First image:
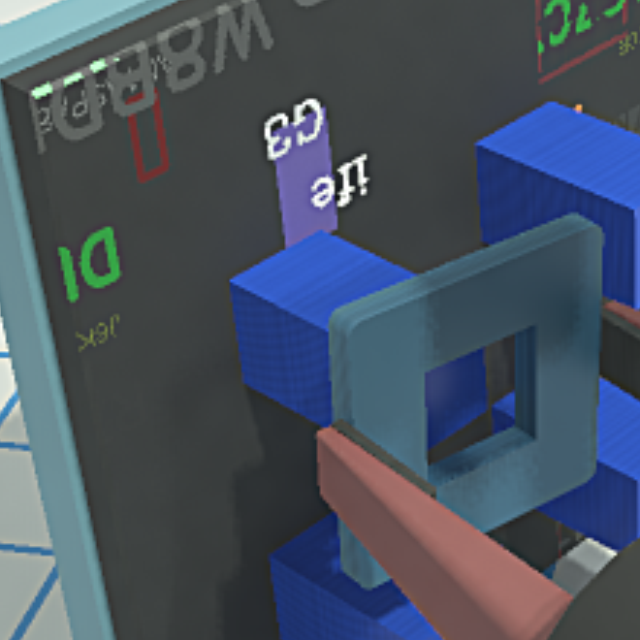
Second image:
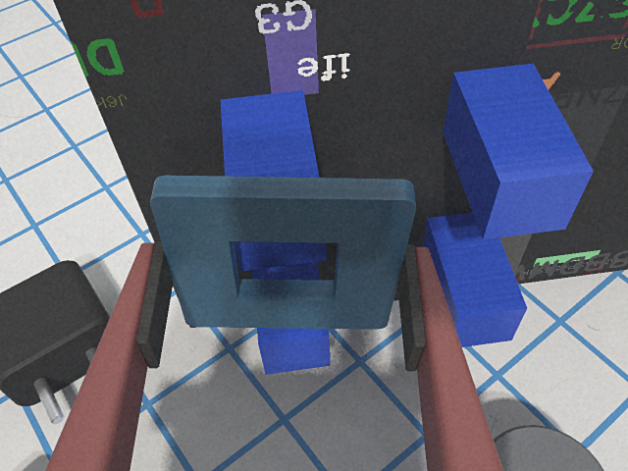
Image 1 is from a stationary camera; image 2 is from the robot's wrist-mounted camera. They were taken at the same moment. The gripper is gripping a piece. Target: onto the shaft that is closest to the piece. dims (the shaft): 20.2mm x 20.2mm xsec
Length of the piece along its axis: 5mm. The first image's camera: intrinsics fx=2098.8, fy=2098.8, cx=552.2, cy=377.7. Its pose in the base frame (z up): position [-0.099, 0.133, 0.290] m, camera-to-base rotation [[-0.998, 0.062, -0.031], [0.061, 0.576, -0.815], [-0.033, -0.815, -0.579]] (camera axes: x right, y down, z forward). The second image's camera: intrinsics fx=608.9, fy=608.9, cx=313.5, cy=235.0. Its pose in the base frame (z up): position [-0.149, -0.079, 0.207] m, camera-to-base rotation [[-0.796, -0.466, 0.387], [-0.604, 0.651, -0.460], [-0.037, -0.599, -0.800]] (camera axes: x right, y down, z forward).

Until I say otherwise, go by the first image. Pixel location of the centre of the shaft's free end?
(440,387)
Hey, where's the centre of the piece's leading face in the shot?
(460,392)
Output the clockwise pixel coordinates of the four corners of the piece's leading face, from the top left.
(325,311), (580,208), (575,462), (340,577)
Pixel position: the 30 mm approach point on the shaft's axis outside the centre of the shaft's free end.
(585,461)
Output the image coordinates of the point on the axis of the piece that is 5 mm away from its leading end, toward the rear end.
(480,406)
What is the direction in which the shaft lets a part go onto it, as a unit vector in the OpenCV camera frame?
[-0.75, -0.37, 0.56]
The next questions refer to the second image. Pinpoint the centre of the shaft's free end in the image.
(280,240)
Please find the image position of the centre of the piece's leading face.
(286,252)
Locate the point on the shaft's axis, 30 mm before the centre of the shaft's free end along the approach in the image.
(295,365)
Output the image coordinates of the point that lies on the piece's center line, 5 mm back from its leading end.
(285,271)
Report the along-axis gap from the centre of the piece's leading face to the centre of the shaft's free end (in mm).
3.4
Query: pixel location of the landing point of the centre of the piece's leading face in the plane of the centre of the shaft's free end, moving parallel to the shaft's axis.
(284,239)
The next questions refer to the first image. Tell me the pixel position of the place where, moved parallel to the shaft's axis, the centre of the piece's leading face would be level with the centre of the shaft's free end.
(444,384)
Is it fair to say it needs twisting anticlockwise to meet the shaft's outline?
Yes
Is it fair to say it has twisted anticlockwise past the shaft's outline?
No
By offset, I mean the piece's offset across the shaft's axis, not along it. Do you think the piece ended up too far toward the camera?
No
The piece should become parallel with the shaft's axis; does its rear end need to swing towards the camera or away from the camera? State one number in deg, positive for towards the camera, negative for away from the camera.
-5
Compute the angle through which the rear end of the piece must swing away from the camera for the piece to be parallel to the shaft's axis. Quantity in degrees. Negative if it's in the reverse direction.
5
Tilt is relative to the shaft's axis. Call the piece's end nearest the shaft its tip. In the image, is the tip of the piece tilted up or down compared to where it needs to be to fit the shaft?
up
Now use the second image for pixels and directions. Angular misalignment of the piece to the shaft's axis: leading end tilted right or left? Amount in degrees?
8° right
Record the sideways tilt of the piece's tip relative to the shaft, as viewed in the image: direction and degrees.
Right, 8°
